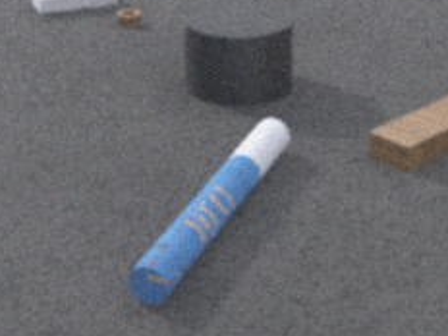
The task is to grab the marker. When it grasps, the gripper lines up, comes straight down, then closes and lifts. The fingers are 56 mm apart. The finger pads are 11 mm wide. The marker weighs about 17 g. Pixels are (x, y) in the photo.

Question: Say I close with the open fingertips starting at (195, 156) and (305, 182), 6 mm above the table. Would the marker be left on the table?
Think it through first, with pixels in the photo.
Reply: Way in: clear.
The fingers overlap it by 10 mm from their tips.
Width at the pads: 16 mm
Once gripped, the pads press on it head-on.
Weight: about 17 g
Center of mass: (218, 200), 34 mm horizontally from the middle of where it's gripped
The pads can hold that.
Answer: No.
